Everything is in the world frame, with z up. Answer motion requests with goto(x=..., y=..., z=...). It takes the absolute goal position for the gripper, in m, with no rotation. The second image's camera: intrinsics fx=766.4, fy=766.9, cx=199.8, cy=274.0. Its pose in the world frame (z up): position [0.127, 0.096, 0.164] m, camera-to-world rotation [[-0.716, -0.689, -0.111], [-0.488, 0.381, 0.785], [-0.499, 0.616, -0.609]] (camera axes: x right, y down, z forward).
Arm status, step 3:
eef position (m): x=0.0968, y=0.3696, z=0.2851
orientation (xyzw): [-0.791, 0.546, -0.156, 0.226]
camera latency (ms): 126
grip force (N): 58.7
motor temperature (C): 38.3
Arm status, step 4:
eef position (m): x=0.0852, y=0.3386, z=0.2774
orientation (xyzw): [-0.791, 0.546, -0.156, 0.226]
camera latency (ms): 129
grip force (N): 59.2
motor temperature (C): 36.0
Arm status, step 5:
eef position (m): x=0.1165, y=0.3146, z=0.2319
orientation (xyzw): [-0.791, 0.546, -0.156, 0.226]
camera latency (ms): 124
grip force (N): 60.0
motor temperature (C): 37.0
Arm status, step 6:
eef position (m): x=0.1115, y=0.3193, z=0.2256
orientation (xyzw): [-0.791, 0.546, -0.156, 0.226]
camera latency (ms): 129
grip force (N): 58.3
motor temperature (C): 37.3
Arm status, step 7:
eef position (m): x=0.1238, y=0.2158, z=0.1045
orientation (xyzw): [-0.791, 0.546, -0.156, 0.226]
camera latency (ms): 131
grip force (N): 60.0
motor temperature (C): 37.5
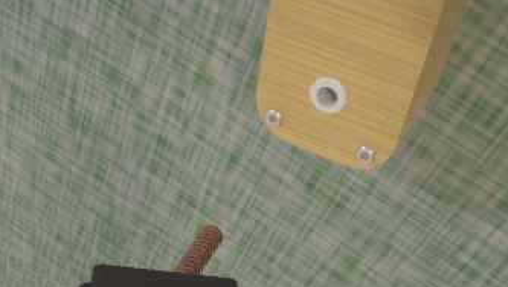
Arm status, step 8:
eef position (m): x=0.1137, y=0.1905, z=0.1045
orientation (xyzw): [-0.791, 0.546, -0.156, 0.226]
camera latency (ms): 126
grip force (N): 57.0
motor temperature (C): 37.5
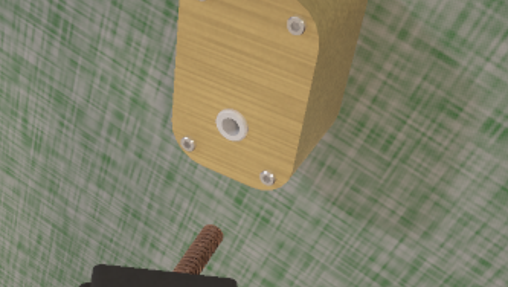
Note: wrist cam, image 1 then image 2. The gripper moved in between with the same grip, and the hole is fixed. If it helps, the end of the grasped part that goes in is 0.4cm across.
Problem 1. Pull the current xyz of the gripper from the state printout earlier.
x=0.1137, y=0.1905, z=0.1045

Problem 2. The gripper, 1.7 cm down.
goto(x=0.1137, y=0.1905, z=0.0875)

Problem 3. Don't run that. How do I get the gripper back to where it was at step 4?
goto(x=0.0852, y=0.3386, z=0.2774)
